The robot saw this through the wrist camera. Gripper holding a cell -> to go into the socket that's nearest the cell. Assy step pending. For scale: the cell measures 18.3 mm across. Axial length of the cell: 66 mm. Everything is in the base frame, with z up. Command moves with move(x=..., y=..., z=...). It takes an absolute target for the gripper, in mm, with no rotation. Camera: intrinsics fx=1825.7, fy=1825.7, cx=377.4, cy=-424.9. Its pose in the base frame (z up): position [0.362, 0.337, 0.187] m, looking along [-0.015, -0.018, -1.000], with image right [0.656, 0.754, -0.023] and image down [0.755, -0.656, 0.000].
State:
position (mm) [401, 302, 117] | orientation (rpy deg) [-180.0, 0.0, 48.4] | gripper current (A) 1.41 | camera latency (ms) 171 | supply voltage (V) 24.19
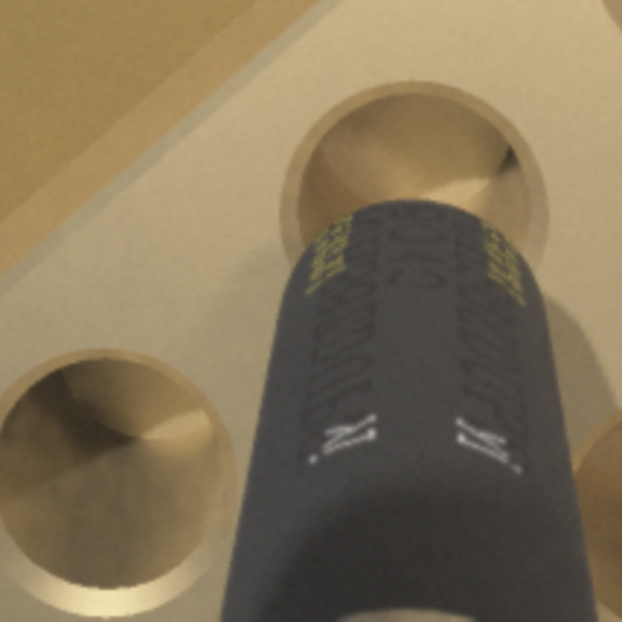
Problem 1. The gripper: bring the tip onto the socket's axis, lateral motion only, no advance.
move(x=401, y=302, z=117)
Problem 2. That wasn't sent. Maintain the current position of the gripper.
move(x=401, y=302, z=117)
